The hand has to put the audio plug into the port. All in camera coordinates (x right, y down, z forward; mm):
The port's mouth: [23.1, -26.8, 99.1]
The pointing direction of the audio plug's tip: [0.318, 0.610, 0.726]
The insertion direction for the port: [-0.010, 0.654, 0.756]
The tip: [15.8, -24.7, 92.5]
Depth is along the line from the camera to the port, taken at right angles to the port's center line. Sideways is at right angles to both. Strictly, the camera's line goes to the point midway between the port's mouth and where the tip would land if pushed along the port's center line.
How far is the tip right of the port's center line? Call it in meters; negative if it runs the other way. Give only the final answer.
-0.0057

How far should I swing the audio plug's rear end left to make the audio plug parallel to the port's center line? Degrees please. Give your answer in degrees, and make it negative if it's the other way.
-18

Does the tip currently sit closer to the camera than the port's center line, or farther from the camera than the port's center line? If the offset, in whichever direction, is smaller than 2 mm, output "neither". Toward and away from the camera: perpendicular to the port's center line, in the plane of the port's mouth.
closer

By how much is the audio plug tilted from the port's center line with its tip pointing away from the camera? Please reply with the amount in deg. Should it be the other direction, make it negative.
6
